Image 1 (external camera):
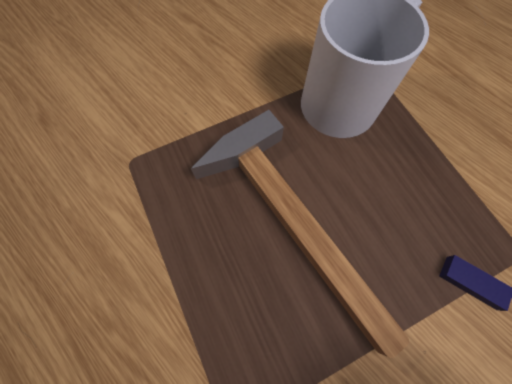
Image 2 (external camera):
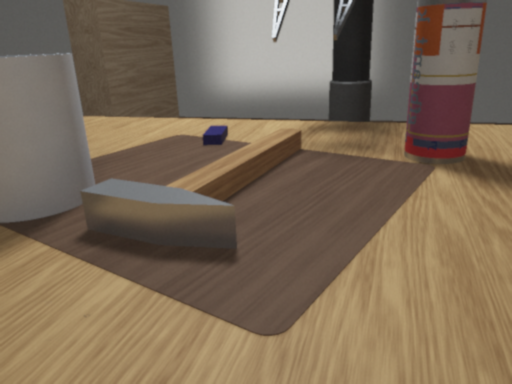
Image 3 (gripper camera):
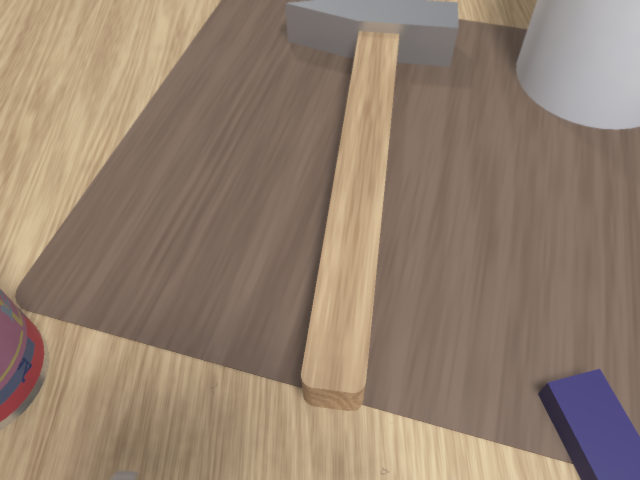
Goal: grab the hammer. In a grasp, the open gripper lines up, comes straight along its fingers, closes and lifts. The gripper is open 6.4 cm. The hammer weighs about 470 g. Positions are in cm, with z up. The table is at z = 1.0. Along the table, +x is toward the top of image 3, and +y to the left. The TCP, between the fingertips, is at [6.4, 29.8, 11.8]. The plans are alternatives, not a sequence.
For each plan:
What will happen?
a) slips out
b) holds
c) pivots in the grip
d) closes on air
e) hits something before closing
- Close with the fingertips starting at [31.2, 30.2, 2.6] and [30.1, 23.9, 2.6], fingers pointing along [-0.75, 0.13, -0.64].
b
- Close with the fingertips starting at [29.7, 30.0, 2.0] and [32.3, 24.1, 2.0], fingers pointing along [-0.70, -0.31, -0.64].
e
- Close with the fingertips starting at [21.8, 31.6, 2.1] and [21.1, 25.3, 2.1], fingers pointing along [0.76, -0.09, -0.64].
c
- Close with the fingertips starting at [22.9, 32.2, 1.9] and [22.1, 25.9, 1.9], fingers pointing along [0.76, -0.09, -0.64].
c
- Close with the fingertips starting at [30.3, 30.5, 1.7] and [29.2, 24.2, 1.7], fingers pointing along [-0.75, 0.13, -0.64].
b
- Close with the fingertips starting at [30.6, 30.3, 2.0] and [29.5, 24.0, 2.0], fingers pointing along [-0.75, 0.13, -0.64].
b
